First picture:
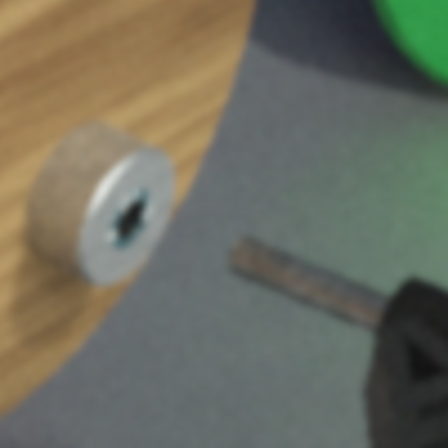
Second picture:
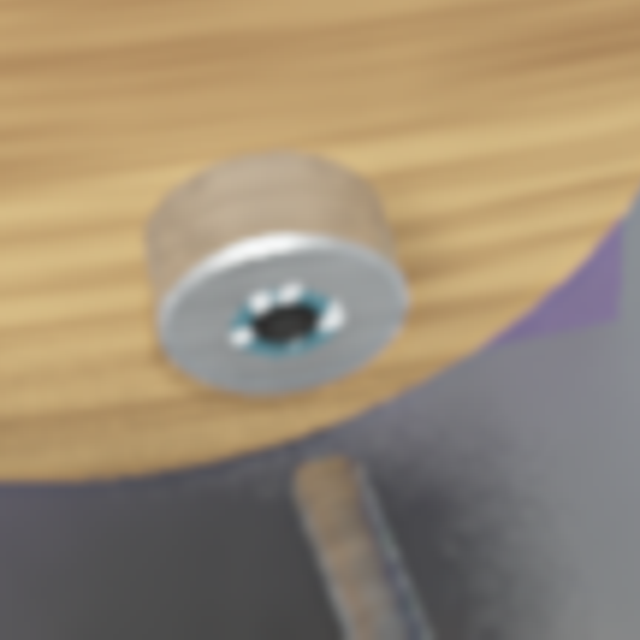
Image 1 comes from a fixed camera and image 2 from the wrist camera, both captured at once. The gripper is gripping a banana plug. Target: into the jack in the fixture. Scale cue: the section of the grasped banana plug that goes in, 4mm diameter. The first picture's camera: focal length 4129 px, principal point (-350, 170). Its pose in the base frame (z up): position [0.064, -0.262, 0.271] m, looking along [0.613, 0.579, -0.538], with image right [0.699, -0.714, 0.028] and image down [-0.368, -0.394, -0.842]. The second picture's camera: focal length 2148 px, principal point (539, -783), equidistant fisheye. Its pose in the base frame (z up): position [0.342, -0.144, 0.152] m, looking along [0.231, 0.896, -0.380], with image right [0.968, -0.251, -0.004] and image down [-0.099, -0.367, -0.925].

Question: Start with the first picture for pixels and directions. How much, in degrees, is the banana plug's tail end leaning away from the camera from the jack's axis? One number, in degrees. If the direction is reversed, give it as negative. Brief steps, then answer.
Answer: Tip at (235, 253)
10 mm back along its center line: (325, 290)
If it were straight, that would be at (318, 295)
The difference has a component of 3.8 px away from the camera
At about 4.69 px/mm, that's 3.8 / 4.69 = 0.8 mm
Its tail end leans asin(0.8 / 10) = 5° that way, so its tip points toward the camera
Answer: 5
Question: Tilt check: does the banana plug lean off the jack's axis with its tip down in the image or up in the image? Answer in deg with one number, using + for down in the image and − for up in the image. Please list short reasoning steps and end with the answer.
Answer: Tip at (235, 253)
10 mm back along its center line: (325, 290)
If it were straight, that would be at (318, 295)
The difference has a component of 7.0 px up in the image
At about 10.42 px/mm, that's 7.0 / 10.42 = 0.7 mm
Its tail end leans asin(0.7 / 10) = 4° that way, so its tip points down in the image
Answer: 4
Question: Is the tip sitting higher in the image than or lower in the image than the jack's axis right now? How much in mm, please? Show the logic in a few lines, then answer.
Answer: Tip at (235, 253), jack at (130, 219)
Gap along the axis ≈ 12.8 mm
Pushed straight in, it lands at (133, 200)
Its miss has a component of 17.7 px up in the image
Scale that way ≈ 10.08 px/mm
Offset = 17.7 / 10.08 = 1.8 mm
Answer: Higher, 1.8 mm
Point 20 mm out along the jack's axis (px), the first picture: (292, 302)
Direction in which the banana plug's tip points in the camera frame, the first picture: [-0.78, -0.35, 0.51]
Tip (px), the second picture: (323, 470)
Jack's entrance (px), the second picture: (285, 323)
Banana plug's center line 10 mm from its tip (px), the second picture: (379, 612)
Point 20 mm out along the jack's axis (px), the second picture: (349, 594)
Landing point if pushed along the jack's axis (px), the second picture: (283, 301)
